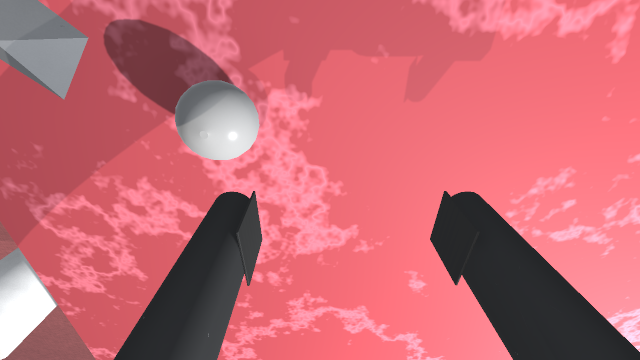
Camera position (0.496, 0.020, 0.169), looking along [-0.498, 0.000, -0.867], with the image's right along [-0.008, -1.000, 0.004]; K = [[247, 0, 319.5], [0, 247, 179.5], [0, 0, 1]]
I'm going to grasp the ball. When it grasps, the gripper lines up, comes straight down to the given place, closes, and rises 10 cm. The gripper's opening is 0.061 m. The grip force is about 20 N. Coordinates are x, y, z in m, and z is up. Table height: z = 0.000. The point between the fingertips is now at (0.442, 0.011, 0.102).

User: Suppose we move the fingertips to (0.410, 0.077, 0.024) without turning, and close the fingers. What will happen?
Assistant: The fingers miss it, and close on air.

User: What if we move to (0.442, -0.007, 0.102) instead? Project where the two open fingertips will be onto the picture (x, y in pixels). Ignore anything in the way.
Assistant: (308, 216) and (485, 215)

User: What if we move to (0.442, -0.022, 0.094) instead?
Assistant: (352, 202) and (516, 202)

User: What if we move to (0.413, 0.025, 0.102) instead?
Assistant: (233, 274) and (384, 273)

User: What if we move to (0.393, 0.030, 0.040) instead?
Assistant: (258, 217) and (351, 217)

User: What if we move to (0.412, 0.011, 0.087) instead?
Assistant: (274, 249) and (408, 248)

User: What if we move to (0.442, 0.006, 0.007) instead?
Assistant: (295, 128) and (385, 128)

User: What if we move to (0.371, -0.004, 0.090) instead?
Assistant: (309, 309) and (424, 309)
